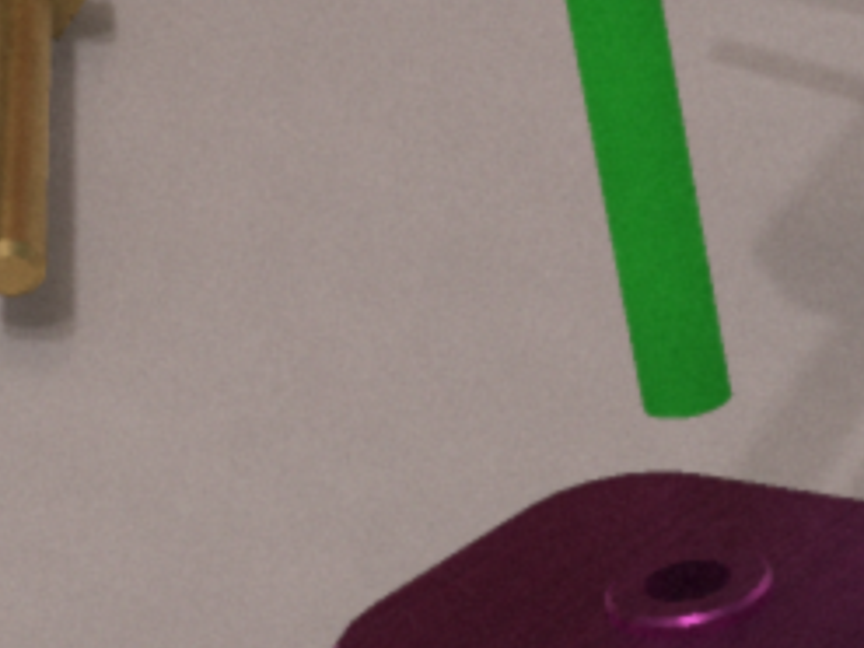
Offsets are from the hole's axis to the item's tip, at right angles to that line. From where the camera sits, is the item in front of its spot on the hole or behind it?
behind

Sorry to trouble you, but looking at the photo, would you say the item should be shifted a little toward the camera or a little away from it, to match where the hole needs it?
toward

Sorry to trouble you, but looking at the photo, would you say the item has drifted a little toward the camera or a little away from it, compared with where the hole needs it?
away

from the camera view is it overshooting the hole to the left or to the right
to the right
